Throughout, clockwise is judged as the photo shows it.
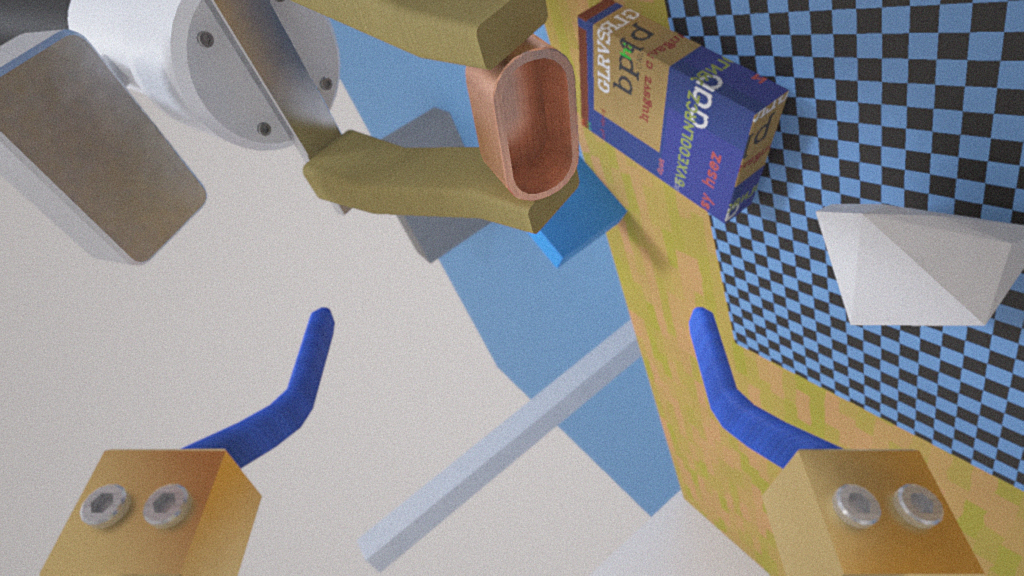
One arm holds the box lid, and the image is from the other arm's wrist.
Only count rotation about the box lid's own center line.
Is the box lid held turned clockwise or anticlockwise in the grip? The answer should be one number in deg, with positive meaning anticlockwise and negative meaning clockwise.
-6.5
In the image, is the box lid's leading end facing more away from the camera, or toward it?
toward
